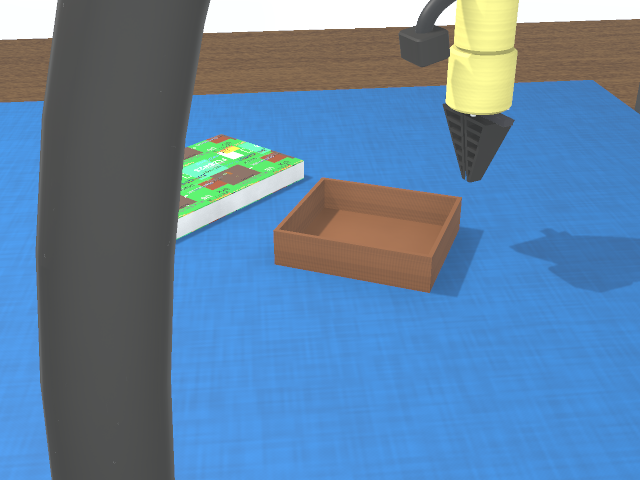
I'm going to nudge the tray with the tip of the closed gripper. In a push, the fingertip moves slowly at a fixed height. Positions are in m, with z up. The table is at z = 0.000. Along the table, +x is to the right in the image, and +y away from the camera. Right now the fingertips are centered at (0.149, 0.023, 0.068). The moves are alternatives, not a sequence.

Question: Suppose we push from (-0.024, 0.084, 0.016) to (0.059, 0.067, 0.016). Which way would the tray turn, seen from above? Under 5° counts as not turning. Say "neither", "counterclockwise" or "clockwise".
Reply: clockwise

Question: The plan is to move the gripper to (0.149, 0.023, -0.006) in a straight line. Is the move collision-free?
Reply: No

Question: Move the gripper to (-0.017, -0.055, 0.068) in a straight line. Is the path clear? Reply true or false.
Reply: true

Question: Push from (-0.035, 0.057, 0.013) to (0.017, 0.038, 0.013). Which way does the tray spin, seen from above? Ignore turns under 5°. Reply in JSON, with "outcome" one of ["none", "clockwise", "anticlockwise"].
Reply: {"outcome": "none"}

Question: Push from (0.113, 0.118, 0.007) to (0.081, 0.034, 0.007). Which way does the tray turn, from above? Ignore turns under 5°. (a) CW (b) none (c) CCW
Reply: a

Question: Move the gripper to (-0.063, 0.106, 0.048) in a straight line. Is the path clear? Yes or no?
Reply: Yes

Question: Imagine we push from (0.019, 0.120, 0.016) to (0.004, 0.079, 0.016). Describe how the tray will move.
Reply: It slides, and turns counterclockwise by about 20° (seen from above).

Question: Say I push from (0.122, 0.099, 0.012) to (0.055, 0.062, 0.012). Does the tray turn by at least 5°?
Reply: Yes

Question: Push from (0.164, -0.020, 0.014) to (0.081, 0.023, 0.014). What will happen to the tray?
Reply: It slides, and turns counterclockwise by about 10° (seen from above).

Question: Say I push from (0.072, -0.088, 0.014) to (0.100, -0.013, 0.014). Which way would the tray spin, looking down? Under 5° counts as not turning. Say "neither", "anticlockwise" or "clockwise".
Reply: anticlockwise

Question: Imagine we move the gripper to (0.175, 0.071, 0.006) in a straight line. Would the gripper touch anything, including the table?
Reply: No

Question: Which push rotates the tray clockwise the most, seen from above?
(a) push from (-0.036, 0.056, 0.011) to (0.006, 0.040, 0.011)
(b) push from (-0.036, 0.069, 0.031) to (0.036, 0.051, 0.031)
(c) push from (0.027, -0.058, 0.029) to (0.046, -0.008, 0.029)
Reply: (b)
